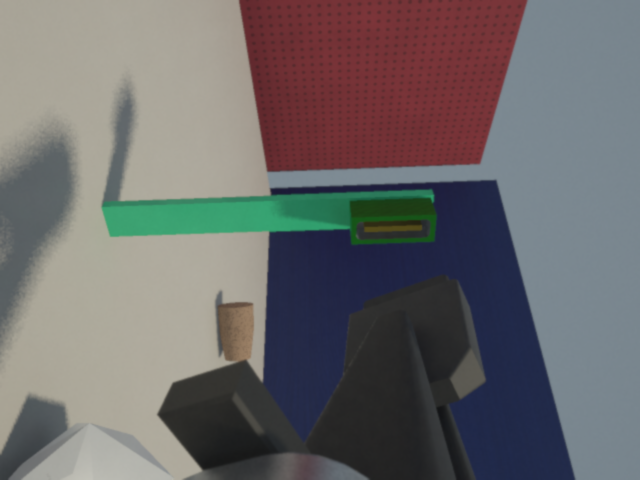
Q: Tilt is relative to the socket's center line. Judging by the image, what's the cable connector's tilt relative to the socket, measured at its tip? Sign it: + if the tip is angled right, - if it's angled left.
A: 5°

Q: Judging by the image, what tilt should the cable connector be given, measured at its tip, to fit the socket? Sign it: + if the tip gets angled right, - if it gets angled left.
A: -5°

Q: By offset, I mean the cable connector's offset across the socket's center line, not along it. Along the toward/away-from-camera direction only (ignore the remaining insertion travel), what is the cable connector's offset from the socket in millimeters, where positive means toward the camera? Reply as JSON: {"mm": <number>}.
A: {"mm": 6.1}

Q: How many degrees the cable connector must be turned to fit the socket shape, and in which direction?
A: 25° clockwise

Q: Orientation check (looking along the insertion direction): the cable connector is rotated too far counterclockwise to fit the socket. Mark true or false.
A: True

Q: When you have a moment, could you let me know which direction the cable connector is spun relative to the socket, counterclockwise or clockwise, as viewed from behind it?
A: Counterclockwise

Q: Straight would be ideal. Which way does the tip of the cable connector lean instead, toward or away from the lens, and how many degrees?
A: Away from the lens, 8°
